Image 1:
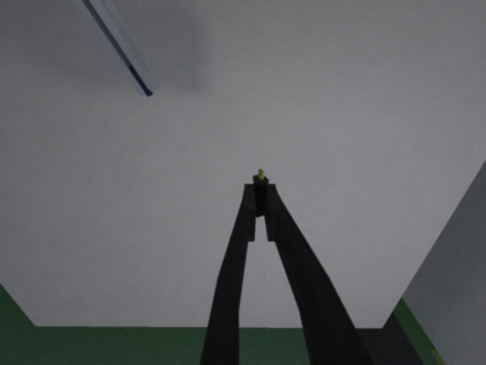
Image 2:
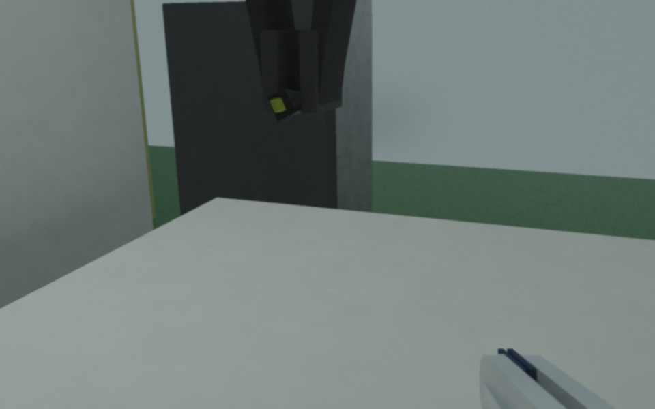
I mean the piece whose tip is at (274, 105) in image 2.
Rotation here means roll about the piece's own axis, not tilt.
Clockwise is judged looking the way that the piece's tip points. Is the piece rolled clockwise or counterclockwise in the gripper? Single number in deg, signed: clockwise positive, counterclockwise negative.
25
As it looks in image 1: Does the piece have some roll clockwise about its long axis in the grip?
No
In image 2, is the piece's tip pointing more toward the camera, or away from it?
Toward
